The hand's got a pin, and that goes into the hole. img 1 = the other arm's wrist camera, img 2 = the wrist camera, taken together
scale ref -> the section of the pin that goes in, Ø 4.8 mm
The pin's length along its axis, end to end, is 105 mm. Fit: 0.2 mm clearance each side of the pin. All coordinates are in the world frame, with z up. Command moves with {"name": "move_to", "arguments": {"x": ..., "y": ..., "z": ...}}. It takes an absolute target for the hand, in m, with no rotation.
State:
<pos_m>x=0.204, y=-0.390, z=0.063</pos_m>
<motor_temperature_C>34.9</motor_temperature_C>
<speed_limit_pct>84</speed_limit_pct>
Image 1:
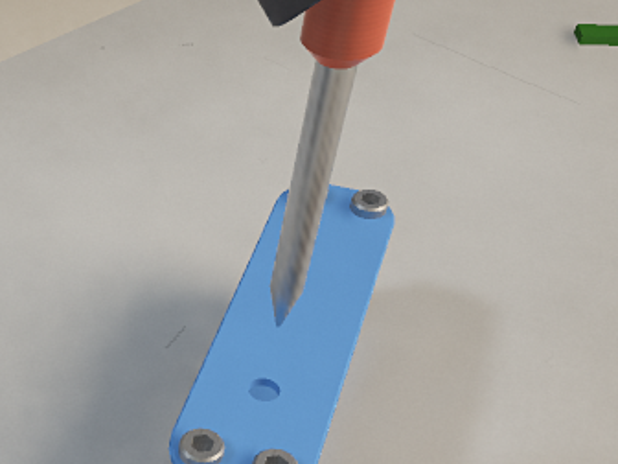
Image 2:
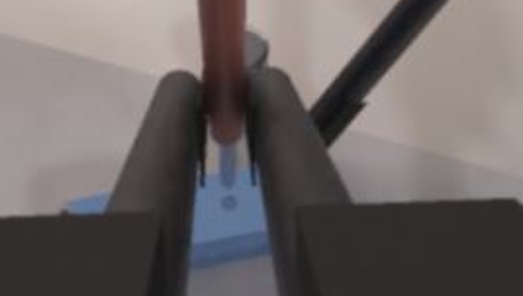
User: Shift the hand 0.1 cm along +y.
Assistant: {"name": "move_to", "arguments": {"x": 0.204, "y": -0.389, "z": 0.063}}
